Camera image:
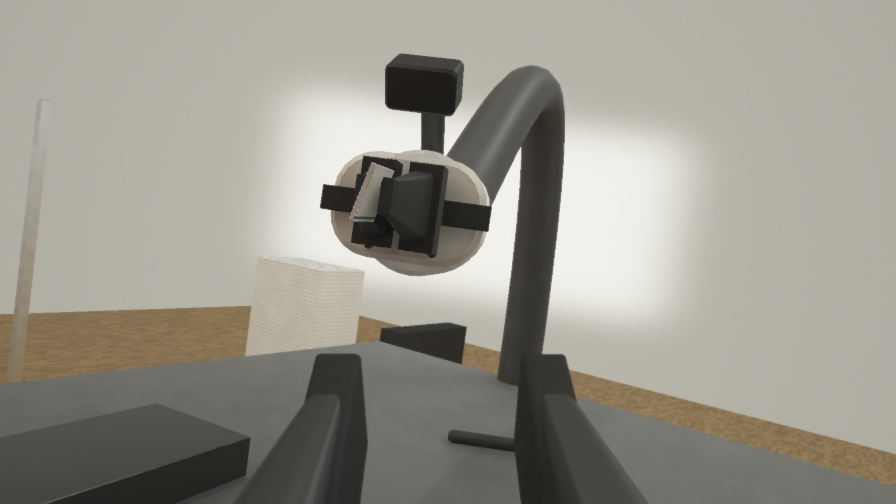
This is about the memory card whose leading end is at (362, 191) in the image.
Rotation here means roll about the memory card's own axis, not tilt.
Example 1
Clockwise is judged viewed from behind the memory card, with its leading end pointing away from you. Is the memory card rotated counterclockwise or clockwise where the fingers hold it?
counterclockwise
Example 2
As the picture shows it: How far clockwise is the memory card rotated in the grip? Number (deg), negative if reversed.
15
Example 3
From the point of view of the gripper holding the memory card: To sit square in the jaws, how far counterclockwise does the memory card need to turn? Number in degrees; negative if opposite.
-15
